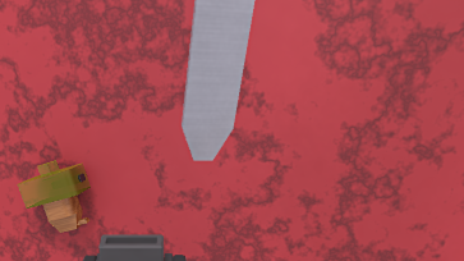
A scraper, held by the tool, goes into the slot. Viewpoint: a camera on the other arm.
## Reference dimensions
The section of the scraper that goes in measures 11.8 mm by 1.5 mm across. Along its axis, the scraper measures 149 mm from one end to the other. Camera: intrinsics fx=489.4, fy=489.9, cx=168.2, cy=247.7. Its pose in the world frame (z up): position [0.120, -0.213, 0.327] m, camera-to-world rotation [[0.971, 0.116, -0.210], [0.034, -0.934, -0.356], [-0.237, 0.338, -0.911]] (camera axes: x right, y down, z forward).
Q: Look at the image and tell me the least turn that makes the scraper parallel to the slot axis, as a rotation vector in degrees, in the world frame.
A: [-1, -1, 6]
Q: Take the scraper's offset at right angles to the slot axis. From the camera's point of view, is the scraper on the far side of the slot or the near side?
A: The near side
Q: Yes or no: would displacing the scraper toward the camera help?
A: No
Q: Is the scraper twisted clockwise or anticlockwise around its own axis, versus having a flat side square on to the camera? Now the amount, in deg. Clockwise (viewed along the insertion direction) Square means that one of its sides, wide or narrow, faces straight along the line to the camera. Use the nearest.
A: 18° anticlockwise
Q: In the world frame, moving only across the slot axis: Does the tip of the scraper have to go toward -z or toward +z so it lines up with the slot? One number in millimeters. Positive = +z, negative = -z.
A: 3
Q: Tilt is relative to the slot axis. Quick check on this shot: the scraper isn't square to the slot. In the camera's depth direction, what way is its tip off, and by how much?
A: Away from the camera, 2°
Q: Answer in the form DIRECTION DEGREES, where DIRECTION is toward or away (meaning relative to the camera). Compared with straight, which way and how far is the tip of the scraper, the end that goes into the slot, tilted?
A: away 2
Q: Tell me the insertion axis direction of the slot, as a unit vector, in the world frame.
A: [0.00, -0.98, -0.21]
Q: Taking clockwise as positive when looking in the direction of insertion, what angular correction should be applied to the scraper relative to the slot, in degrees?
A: 12°
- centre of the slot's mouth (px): (131,240)
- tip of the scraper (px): (202,159)
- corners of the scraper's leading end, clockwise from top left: (192,158), (212,158), (212,160), (193,160)
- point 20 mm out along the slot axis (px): (126,169)
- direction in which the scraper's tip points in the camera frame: [-0.09, 0.82, 0.57]
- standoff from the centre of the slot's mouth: 23 mm
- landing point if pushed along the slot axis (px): (201,241)
